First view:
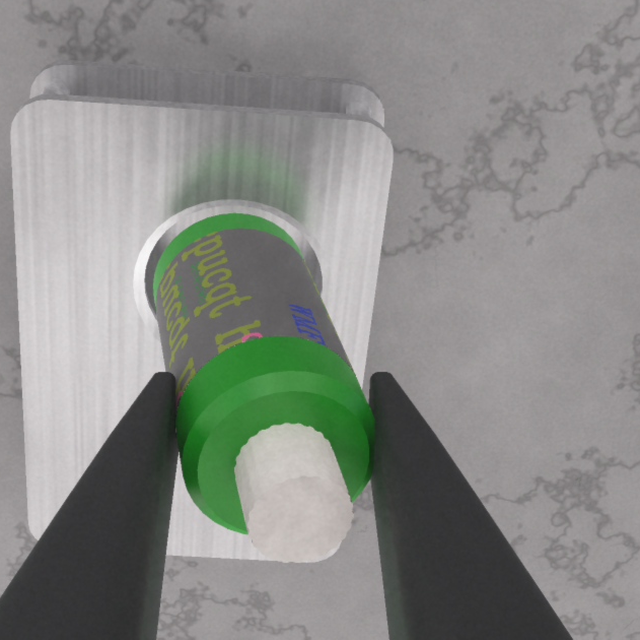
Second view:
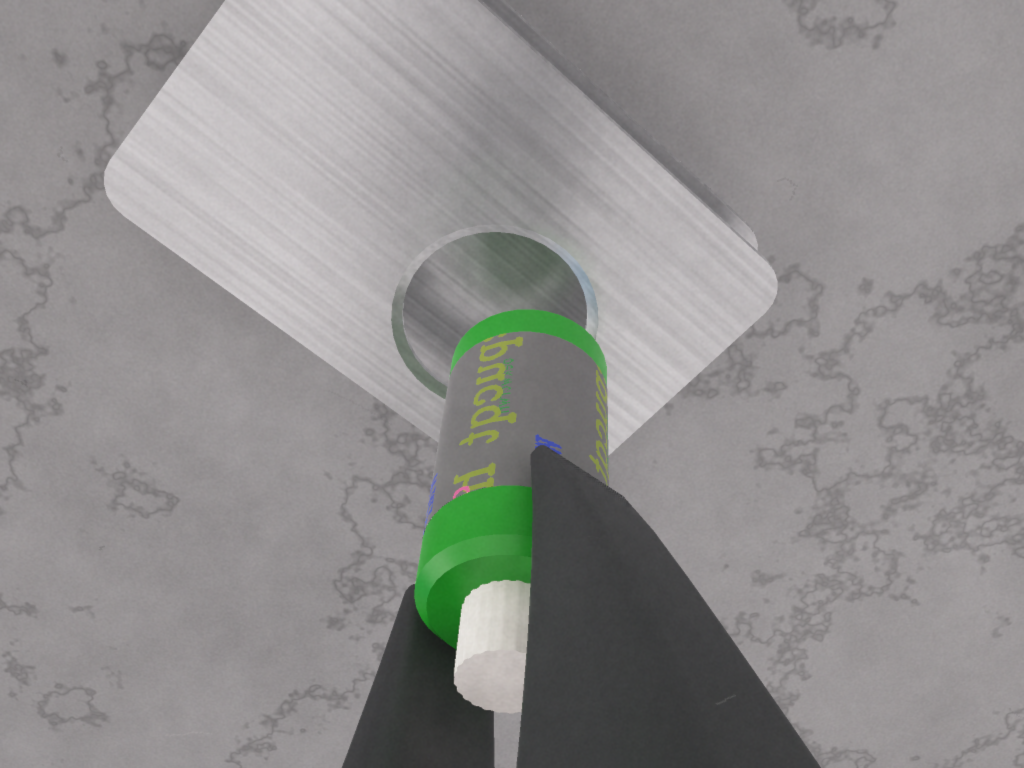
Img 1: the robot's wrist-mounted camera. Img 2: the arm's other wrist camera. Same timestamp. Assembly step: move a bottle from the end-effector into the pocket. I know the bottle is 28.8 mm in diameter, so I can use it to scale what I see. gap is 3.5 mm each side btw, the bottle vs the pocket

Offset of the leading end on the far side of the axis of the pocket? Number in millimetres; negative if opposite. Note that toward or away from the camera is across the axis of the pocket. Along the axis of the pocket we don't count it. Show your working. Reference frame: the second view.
The second view: leading end at (529, 366), pocket at (494, 322)
The first view: leading end at (229, 278), pocket at (233, 289)
Let g be the gap along the axis, d the offset away from the second view's camera, and s the offset to the right in the second view
s ≈ 6.5 mm
In the second view it looks 8.1 mm out along the axis: 0.44 g + 0.9 d - 0.03 s = 8.1
In the first view it looks -1.8 mm out along the axis: 0.52 g - 0.57 d - 0.64 s = -1.8
Solving: g = 9.5 mm, d = 4.6 mm
So: 4.6
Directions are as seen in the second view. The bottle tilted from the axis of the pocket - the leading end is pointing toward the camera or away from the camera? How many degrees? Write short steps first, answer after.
If it were straight, the bottle would be seen about 28° from end-on
It's seen about 38° from end-on
Its rear end leans 38 - 28 = 10° away from the camera, so its leading end points toward the camera
So: toward, 10 deg
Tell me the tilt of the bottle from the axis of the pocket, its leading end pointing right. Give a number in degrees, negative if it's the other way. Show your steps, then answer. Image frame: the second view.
Leading end at (529, 366)
50 mm back along its center line: (514, 570)
If it were straight, that would be at (535, 529)
The difference has a component of 21.4 px left
At about 6.74 px/mm, that's 21.4 / 6.74 = 3.2 mm
Its rear end leans asin(3.2 / 50) = 4° that way, so its leading end points right
So: 4
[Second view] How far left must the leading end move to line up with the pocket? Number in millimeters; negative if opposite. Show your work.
Leading end at (529, 366), pocket at (494, 322)
Gap along the axis ≈ 9.5 mm
Pushed straight in, it lands at (528, 343)
Its miss has a component of 33.6 px right
Scale that way ≈ 5.19 px/mm
Offset = 33.6 / 5.19 = 6.5 mm
So: 6.5
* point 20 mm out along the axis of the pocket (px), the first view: (229, 345)
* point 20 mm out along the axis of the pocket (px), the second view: (493, 372)
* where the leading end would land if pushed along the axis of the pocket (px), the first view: (230, 254)
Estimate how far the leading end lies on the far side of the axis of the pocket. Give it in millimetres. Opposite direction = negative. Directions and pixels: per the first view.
-7.9
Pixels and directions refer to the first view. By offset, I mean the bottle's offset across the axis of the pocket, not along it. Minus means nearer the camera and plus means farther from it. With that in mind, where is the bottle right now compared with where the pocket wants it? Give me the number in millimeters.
-7.9 mm
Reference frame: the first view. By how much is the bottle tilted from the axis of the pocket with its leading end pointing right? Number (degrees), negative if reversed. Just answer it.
-10
